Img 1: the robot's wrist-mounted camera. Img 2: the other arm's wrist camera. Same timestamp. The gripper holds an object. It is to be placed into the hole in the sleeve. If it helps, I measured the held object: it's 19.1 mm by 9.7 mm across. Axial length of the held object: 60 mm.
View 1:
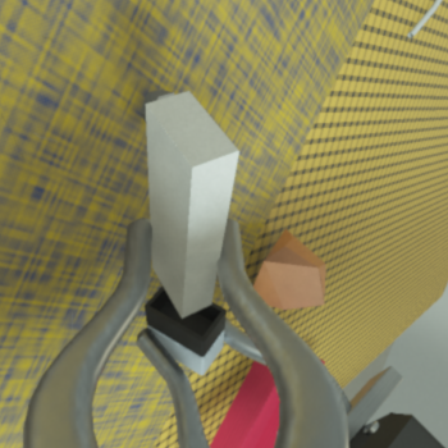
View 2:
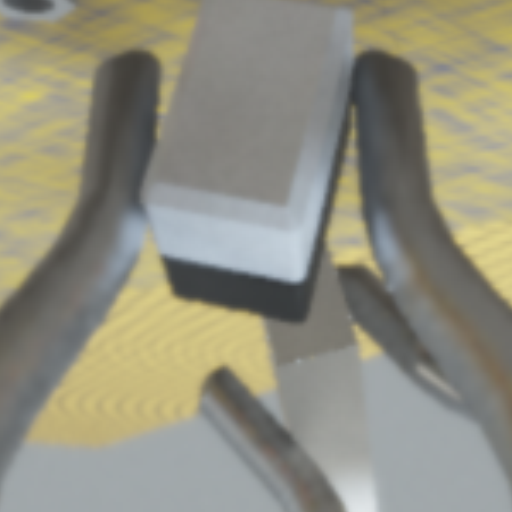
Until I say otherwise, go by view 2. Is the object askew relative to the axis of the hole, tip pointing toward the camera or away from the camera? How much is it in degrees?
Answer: Away, 8 deg
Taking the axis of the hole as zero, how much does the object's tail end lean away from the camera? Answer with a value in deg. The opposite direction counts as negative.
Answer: -8
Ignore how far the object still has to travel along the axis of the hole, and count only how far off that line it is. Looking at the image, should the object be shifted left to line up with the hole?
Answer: Yes
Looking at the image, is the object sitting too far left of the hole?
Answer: No
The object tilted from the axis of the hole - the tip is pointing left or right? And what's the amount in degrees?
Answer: Left, 3 deg
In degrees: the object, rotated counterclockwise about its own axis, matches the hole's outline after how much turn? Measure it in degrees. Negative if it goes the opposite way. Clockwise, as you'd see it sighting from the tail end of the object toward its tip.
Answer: 27
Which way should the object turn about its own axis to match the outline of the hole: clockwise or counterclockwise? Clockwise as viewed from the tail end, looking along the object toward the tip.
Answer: Counterclockwise
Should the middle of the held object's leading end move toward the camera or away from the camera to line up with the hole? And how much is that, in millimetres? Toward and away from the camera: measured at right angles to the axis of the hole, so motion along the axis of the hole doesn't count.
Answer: Away, 2.0 mm
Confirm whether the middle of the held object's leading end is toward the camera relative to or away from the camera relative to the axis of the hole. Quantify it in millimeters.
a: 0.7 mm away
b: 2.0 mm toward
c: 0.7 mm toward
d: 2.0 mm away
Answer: b
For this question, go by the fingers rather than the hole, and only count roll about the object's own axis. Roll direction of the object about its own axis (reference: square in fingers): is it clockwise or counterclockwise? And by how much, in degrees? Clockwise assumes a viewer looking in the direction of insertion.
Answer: Counterclockwise, 27 deg
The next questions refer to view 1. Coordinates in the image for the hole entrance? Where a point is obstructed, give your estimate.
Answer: (185,308)
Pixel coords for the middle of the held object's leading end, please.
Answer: (181,285)
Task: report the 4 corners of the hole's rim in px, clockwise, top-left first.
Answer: (169,282), (221,311), (202,336), (149,305)
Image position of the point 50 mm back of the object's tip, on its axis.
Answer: (188,164)
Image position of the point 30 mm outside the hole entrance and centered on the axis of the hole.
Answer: (184,247)
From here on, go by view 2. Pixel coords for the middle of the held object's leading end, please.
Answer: (297,283)
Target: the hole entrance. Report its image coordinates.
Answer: (263,207)
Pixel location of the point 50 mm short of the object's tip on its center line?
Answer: (325,449)
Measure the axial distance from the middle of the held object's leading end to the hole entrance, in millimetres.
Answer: 17.0 mm
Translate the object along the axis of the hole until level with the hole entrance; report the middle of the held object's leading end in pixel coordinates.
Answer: (292,222)
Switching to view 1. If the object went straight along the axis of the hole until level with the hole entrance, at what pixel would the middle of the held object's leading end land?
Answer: (182,317)
